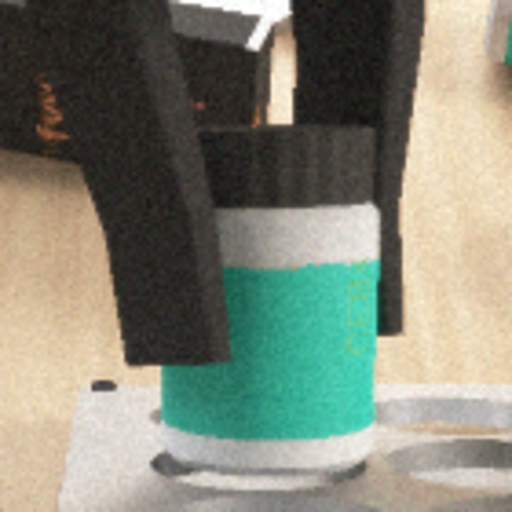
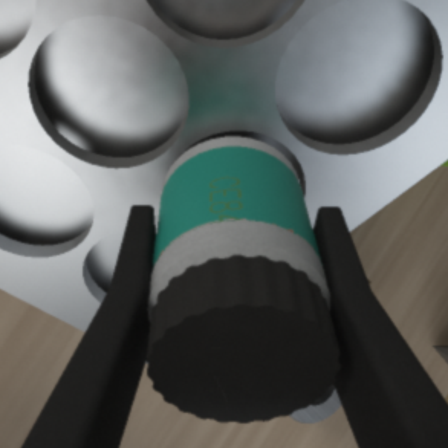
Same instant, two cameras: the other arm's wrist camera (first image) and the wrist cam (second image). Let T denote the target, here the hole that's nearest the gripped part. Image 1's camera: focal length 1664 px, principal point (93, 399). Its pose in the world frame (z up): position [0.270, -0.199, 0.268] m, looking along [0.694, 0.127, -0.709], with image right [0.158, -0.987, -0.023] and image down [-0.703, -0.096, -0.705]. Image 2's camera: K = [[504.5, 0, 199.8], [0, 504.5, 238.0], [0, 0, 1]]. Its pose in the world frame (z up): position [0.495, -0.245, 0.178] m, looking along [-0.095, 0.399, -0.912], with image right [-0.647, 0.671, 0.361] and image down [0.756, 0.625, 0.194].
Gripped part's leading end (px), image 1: (266, 455)
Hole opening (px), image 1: (258, 463)
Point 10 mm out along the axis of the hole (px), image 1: (259, 406)
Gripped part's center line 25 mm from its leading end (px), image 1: (268, 312)
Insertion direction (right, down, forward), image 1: [0.01, 0.98, 0.19]
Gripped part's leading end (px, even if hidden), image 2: (230, 195)
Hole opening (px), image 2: (235, 194)
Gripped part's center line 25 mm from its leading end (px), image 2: (234, 257)
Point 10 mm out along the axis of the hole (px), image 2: (237, 216)
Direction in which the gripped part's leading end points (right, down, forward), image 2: [0.01, -0.63, 0.78]
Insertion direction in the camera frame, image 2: [0.01, -0.63, 0.78]
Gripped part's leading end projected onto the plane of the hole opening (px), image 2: (230, 192)
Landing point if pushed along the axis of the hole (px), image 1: (266, 462)
